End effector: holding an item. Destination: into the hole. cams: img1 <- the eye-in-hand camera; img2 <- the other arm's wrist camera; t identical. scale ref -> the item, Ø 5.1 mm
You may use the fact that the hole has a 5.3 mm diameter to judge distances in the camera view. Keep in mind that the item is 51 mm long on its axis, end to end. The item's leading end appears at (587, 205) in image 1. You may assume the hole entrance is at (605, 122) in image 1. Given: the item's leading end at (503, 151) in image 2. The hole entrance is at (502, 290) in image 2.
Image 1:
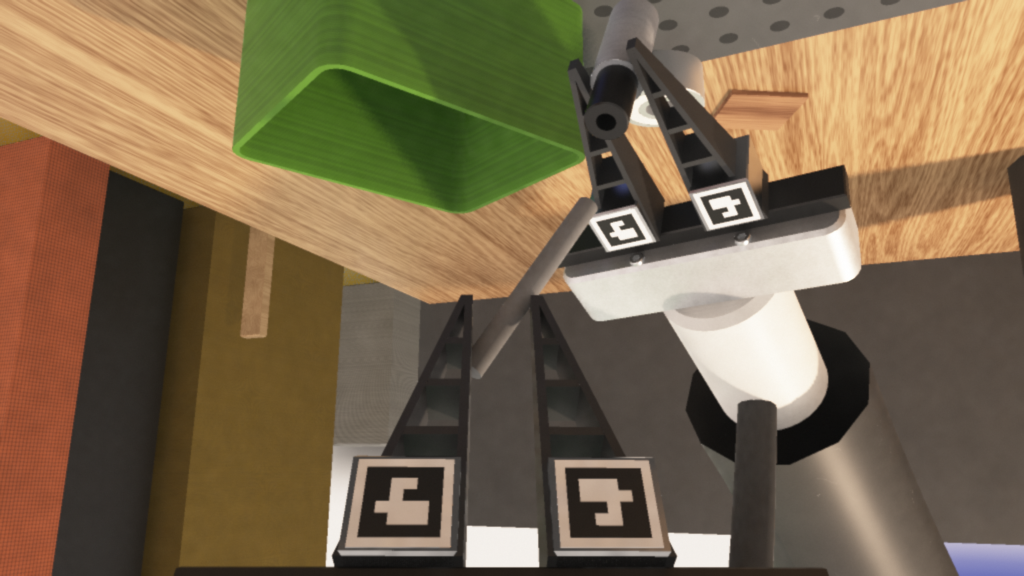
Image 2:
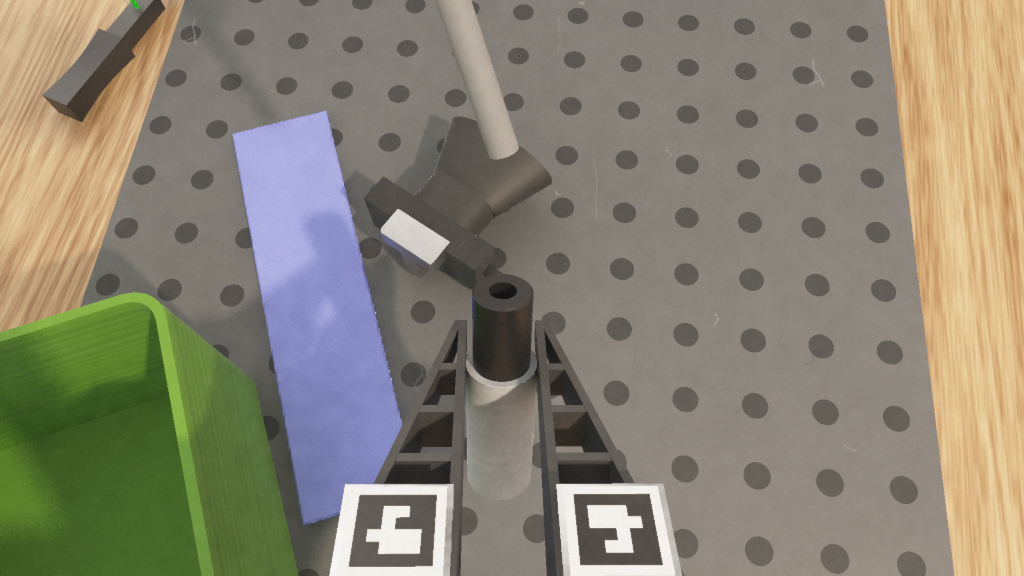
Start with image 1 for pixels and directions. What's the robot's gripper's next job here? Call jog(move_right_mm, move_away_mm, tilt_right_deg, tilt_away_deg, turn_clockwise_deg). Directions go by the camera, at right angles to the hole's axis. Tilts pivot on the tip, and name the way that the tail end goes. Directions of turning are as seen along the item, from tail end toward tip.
jog(-1.1, -2.0, 16, -9, 0)
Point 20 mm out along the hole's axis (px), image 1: (592, 170)
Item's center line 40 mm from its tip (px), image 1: (497, 332)
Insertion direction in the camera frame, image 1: [0.25, -0.73, 0.64]
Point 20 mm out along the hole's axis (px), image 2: (504, 197)
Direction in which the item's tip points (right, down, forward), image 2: [0.30, 0.78, 0.54]
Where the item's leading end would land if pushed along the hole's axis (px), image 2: (501, 297)
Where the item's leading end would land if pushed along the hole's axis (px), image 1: (608, 129)
